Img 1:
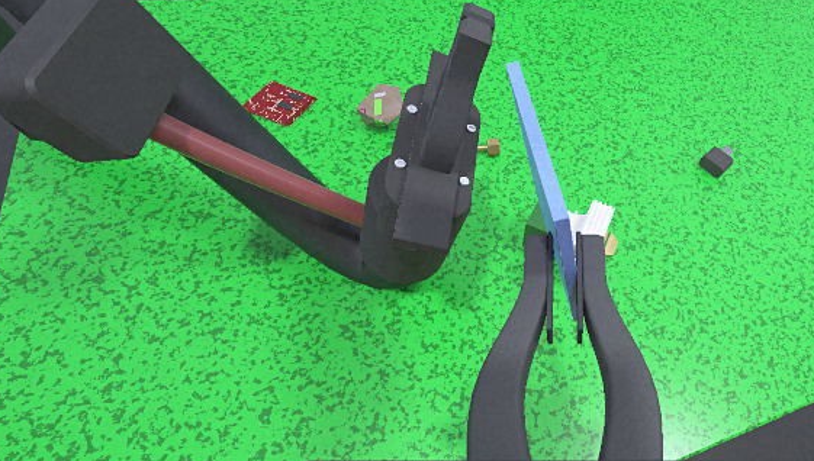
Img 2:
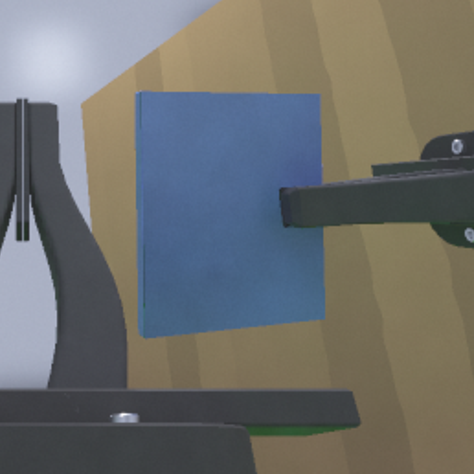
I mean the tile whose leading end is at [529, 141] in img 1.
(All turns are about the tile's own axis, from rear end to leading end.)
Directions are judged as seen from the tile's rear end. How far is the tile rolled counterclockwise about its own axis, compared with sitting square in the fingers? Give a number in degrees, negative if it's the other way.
+5
